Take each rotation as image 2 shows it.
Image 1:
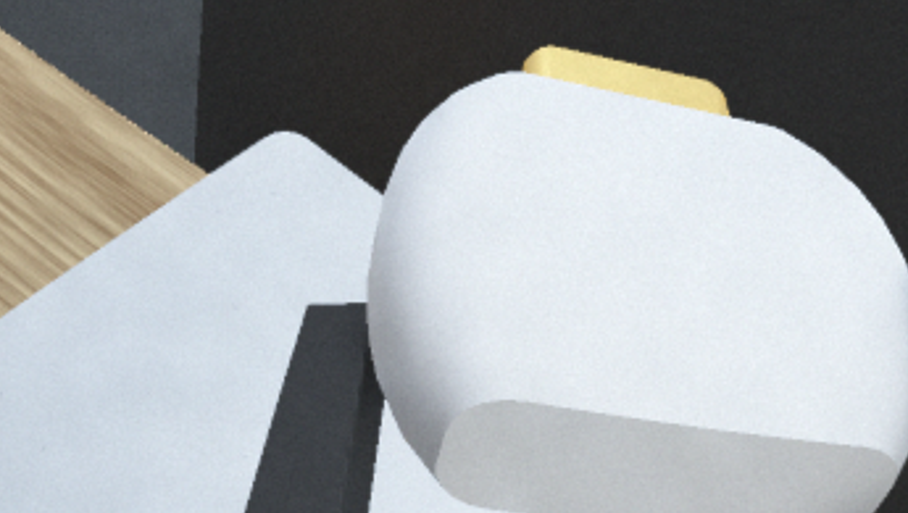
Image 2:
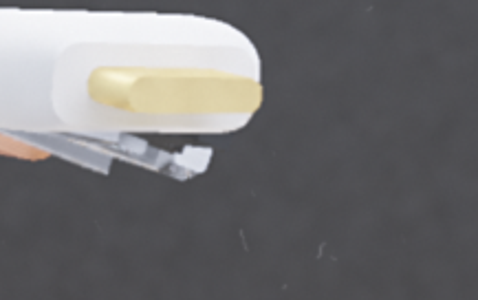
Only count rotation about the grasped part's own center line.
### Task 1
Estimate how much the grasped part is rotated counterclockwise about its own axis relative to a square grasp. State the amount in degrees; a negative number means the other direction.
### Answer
19.2

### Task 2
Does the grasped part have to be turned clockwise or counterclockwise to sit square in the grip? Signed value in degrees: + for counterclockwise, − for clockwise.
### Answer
-19.2
